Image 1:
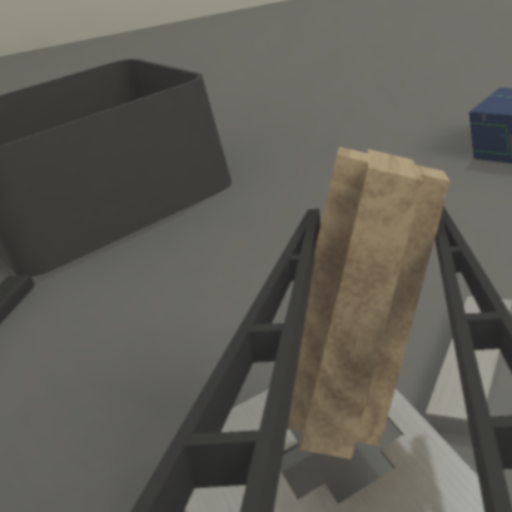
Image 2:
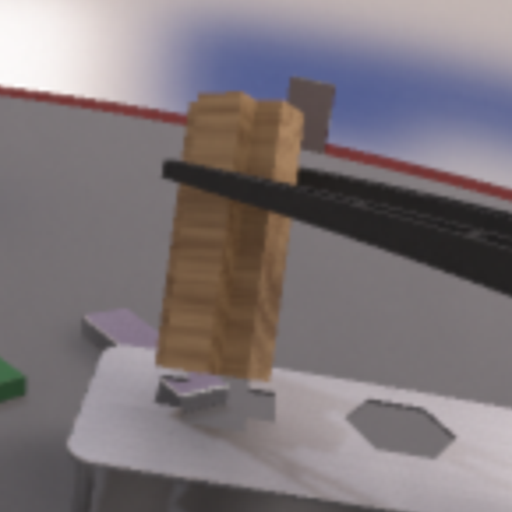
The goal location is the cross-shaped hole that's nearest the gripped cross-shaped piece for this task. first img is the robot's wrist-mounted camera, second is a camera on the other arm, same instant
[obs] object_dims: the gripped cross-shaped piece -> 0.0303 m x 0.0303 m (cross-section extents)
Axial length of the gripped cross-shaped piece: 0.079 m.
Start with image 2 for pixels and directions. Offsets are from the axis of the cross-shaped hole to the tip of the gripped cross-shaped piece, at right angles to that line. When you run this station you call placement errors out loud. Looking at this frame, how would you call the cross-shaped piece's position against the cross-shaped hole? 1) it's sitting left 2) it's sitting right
1
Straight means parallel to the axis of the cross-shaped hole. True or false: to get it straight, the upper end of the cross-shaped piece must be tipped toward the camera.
True
